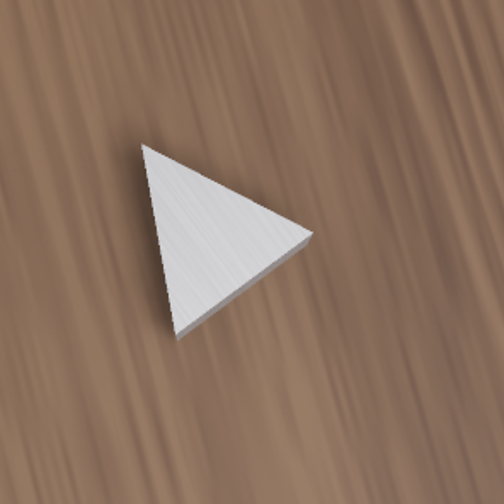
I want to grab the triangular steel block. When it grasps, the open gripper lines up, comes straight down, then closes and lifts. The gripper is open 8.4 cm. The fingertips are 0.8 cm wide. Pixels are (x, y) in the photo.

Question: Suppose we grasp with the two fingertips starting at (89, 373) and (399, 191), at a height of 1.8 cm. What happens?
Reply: It's held firmly, and lifts cleanly.
